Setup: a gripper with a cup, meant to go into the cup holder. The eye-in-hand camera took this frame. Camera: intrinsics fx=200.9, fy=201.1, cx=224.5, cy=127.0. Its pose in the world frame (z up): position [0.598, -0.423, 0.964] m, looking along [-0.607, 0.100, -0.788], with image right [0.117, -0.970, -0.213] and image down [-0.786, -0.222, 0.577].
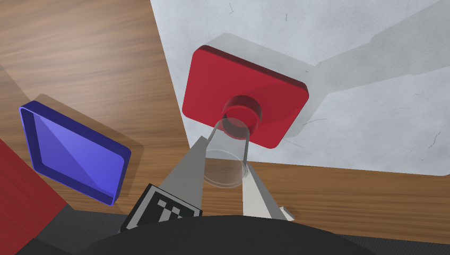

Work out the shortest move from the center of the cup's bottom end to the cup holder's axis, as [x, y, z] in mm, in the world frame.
[-0.3, -4.4, 0.0]
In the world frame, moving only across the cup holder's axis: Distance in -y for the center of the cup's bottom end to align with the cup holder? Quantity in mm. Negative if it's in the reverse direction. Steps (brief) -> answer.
Move right ≈ 4.4 mm, along [-0.08, -1.00, 0.00]
Move away from the camera ≈ 0.0 mm, along [-1.00, 0.08, 0.00]
y: 4.4 × -1.0 + 0.0 × 0.08 = -4.4 mm
Answer: 4.4
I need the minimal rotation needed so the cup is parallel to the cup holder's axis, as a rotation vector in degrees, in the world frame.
[0, 0, 0]
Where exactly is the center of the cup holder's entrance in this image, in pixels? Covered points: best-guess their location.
(239,123)
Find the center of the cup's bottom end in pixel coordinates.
(231,132)
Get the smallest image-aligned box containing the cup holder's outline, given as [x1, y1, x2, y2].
[222, 107, 257, 137]
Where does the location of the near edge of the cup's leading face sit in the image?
(235,118)
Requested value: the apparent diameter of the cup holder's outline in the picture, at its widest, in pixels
36
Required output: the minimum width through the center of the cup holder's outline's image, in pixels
29
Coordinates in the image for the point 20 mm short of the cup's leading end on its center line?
(226,147)
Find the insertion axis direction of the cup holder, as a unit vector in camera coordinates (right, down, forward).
[0.21, -0.58, 0.79]
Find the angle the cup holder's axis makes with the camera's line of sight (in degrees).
36
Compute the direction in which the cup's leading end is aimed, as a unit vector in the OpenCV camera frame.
[0.22, -0.57, 0.79]
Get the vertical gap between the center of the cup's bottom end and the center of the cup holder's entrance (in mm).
15.8
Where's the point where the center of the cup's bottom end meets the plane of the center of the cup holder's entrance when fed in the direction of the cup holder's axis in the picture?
(235,122)
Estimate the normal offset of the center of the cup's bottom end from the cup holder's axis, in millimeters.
4.4
